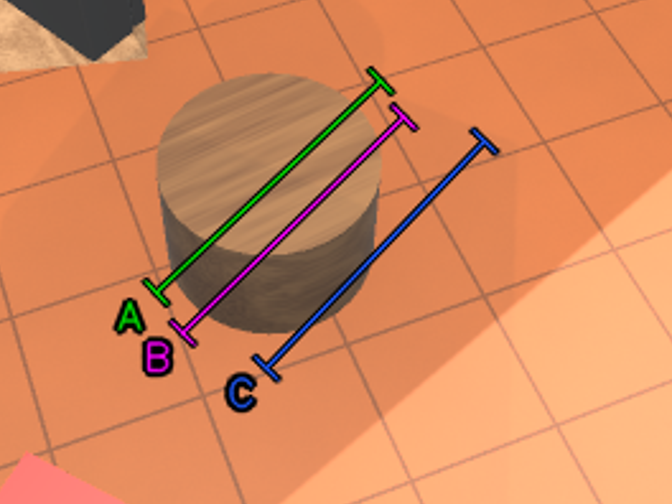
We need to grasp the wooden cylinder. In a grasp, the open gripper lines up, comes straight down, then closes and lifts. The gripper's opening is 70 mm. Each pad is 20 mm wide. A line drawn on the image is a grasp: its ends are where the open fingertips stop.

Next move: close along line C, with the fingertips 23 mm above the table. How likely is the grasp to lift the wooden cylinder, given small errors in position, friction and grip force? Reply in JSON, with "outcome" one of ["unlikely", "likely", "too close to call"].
{"outcome": "unlikely"}
